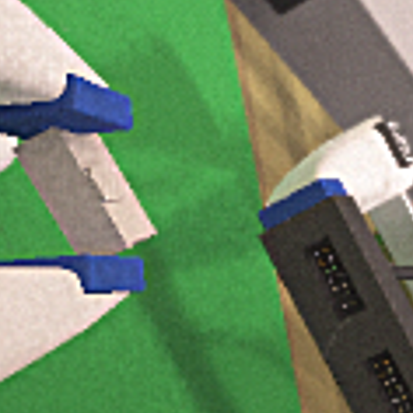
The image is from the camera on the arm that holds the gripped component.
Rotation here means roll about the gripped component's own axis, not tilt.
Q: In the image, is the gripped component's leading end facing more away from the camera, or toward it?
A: away

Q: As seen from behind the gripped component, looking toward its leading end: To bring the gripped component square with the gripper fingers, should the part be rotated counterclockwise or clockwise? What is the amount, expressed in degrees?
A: clockwise, 23°

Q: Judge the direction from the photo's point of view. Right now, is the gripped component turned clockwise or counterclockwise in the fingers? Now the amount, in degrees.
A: counterclockwise, 23°
